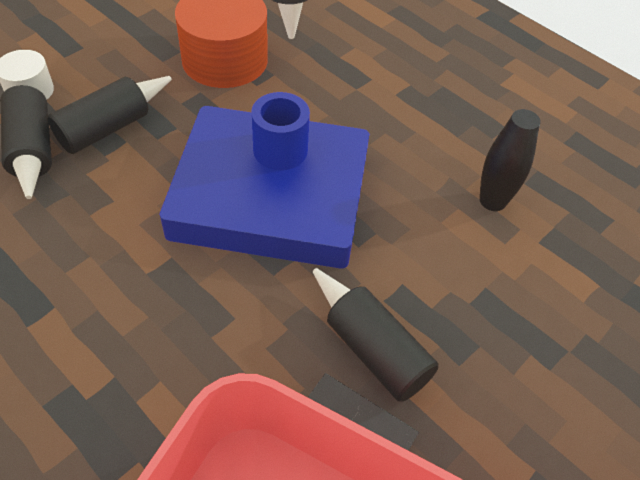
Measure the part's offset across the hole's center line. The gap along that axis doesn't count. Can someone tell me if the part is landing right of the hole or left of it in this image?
It's landing right of it.

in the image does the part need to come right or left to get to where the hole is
left

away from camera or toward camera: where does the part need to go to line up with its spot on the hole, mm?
toward camera, 1.3 mm

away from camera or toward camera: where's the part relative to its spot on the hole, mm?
away from camera, 1.3 mm
